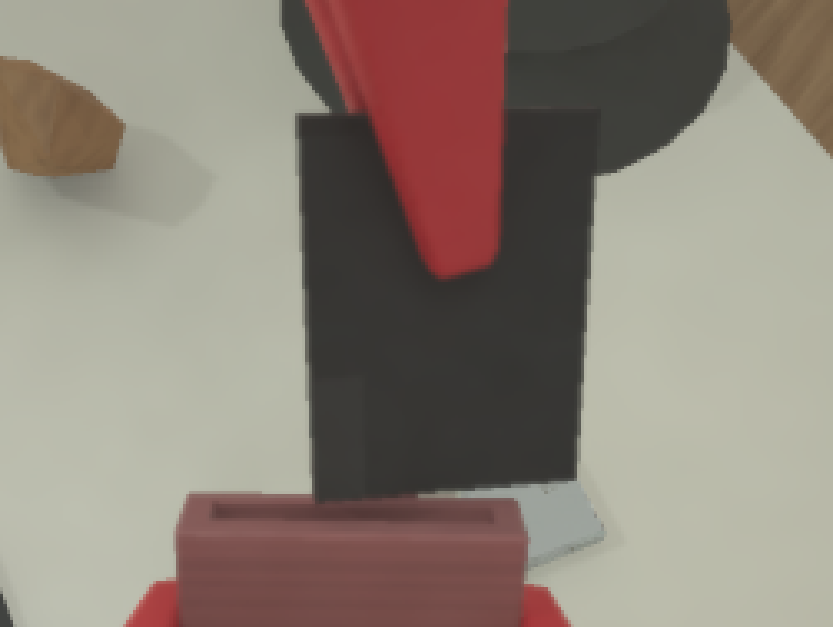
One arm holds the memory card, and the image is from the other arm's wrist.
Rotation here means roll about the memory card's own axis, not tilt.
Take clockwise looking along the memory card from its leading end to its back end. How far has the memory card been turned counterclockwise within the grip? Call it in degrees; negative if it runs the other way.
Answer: 5
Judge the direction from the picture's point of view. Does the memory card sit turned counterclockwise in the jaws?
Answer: No
